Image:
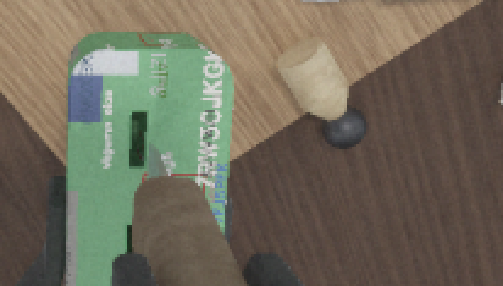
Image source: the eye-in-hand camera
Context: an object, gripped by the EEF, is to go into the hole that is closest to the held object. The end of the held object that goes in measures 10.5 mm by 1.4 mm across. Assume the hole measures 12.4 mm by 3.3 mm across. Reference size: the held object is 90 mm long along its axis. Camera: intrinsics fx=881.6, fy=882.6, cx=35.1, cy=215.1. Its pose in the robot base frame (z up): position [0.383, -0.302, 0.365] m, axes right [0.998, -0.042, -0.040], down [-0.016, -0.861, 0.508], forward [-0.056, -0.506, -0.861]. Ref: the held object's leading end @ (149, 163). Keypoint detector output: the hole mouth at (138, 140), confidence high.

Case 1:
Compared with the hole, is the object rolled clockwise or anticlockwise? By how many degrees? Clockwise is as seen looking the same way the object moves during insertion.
0°
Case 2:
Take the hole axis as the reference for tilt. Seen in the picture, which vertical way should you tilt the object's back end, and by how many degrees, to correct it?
Up, 2°
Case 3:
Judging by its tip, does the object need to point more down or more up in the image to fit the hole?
down
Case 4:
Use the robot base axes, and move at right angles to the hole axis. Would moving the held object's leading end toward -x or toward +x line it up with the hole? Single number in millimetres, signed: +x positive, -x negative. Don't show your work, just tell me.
-1.0
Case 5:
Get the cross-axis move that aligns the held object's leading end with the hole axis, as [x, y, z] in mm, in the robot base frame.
[-1.0, 1.0, -0.2]
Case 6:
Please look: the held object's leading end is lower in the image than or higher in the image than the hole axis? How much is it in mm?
Lower, 1.0 mm
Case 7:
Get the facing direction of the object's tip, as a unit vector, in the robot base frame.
[-0.02, -0.18, -0.98]
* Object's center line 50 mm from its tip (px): (180, 260)
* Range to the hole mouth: 19.5 cm
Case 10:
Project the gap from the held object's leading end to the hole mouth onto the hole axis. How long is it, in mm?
Can't tell exactly from nearly end-on: about 5 to 25 mm. A look from the side would help.
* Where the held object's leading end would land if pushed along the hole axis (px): (142, 144)
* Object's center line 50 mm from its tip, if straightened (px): (180, 249)
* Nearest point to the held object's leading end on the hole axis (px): (144, 158)
